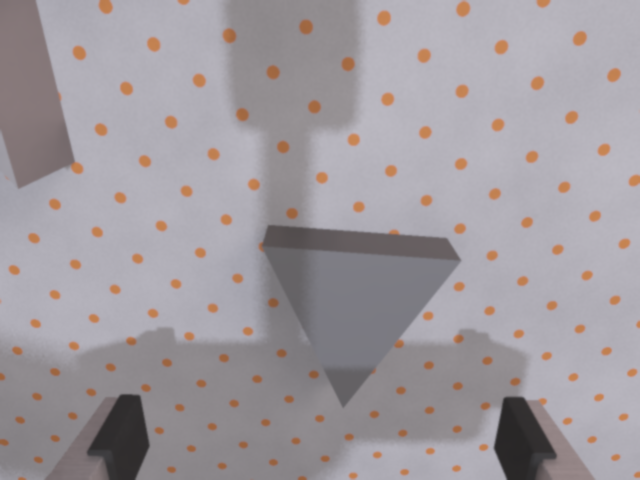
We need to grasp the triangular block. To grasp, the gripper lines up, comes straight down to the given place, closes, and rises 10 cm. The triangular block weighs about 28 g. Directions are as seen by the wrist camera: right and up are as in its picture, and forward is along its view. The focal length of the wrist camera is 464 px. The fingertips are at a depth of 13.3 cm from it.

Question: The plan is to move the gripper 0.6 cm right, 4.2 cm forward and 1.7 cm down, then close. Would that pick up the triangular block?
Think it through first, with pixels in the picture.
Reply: Open fingertips: (202, 422) and (470, 424)
Their height above the table: 0.9 cm
Way in: clear.
Between the pads: nothing. They close 0.7 cm to the side of it.
Answer: No.

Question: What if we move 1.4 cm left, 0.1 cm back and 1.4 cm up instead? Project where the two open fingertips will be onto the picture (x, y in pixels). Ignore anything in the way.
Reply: (95, 373) and (449, 375)

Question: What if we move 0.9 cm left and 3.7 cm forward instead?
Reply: (160, 381) and (435, 383)

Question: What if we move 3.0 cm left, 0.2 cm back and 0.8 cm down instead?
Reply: (39, 451) and (394, 453)

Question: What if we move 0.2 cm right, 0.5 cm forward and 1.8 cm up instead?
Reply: (160, 352) and (499, 354)
